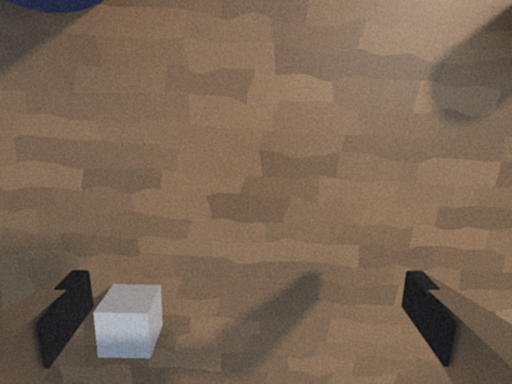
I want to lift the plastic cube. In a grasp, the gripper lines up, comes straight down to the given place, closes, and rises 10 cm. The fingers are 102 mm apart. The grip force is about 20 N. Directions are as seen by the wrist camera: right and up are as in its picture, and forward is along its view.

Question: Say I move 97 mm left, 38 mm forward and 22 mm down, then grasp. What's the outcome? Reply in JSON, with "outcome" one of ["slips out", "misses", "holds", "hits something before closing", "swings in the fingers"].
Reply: {"outcome": "hits something before closing"}

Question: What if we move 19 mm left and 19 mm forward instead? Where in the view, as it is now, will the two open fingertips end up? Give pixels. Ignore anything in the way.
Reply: (65, 274) and (332, 275)

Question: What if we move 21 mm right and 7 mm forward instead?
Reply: (163, 283) and (454, 283)

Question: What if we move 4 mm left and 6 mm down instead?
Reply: (80, 306) and (391, 306)

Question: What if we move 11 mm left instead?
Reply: (58, 288) and (369, 288)
